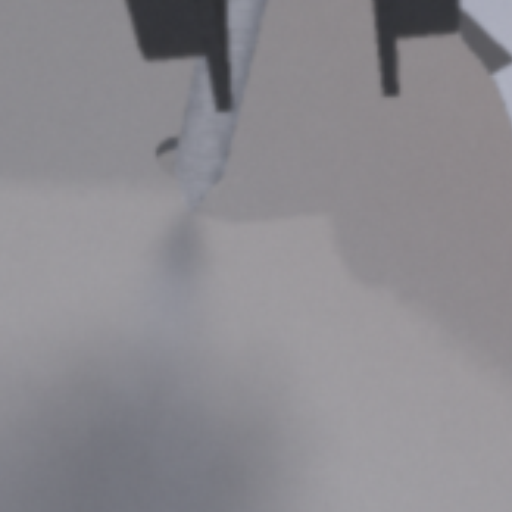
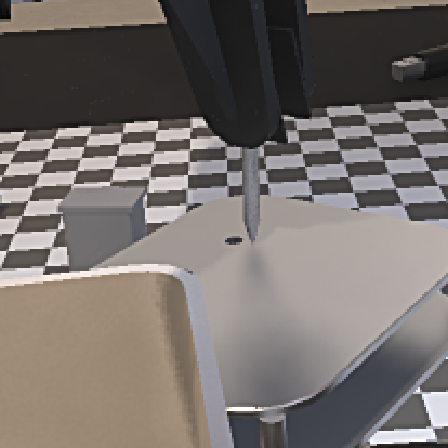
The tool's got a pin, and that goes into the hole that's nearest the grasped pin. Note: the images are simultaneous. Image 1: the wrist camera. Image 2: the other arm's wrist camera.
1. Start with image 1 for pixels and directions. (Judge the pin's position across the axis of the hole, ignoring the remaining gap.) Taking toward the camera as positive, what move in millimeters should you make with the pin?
-5.3 mm

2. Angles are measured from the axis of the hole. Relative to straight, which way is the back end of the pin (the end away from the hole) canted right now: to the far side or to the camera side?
Camera side

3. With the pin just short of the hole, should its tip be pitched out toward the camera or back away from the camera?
Out toward the camera

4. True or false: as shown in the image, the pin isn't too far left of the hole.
True
